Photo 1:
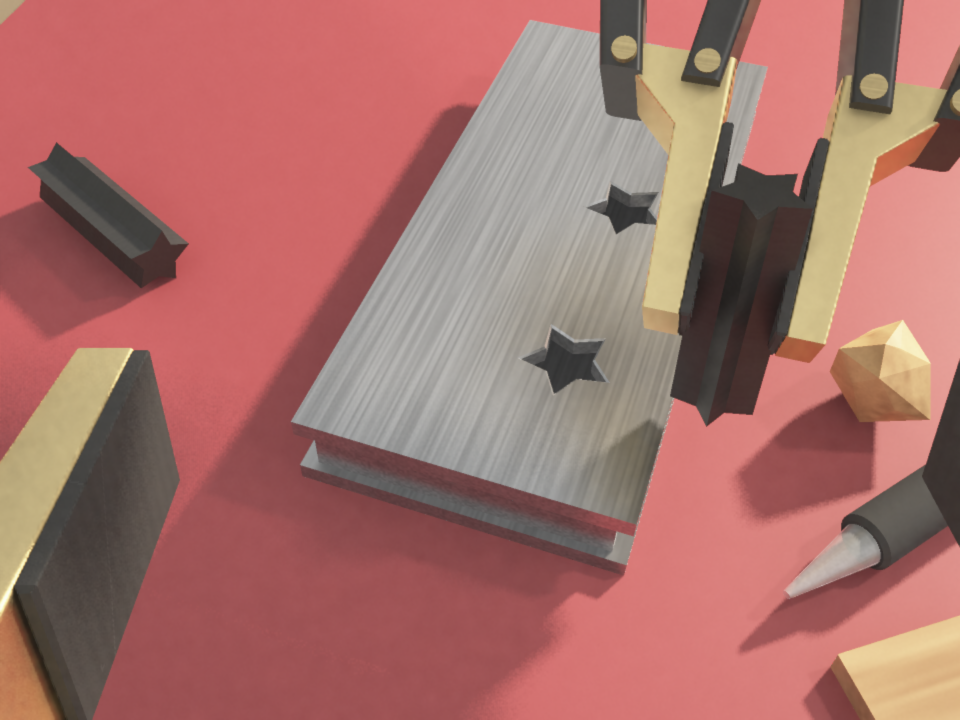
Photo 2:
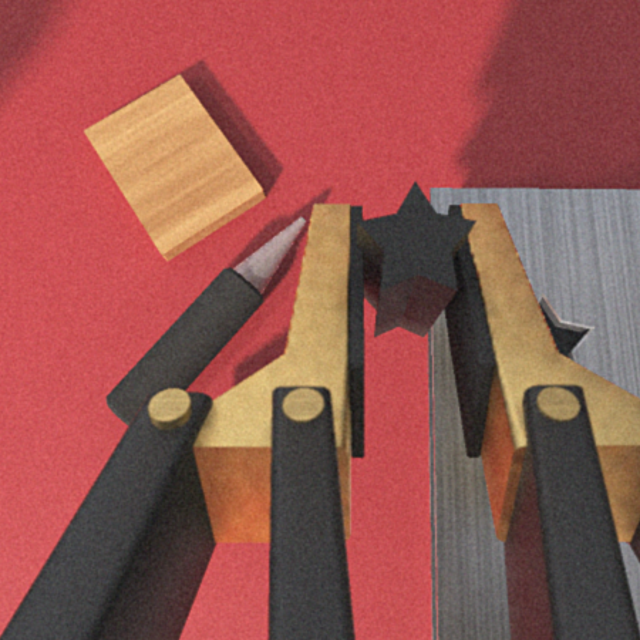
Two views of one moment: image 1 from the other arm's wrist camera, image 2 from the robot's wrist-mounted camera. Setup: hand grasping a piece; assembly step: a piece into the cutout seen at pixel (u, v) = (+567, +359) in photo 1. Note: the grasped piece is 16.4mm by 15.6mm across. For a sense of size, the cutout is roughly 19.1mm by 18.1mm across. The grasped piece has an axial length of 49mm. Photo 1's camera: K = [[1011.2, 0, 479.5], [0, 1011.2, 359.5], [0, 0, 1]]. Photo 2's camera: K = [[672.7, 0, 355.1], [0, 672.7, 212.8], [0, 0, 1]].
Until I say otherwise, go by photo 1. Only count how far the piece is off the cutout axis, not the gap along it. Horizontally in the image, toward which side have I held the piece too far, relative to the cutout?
The right.

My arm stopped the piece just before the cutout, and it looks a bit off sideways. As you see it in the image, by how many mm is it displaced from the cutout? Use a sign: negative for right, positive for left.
-30.8 mm

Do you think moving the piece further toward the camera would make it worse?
Yes

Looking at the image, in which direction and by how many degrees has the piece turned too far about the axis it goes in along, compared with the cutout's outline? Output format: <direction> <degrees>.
counterclockwise 2

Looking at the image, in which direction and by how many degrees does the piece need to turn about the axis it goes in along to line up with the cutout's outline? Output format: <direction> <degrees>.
clockwise 2

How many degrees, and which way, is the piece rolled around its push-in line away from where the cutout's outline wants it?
2° counterclockwise.

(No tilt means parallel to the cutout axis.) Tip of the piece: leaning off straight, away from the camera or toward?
Toward
